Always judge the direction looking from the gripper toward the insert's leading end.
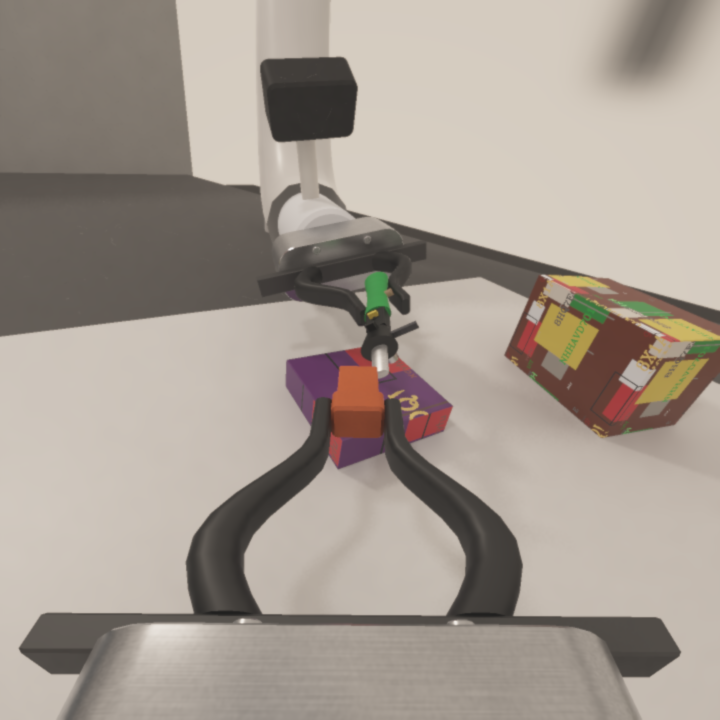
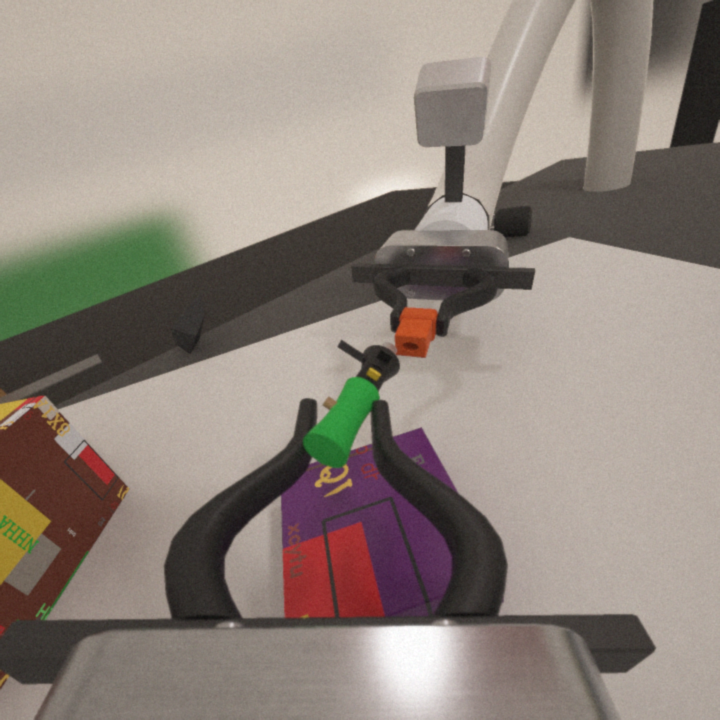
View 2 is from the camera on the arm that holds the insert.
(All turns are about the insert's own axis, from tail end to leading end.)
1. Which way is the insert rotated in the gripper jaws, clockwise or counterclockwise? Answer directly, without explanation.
Clockwise
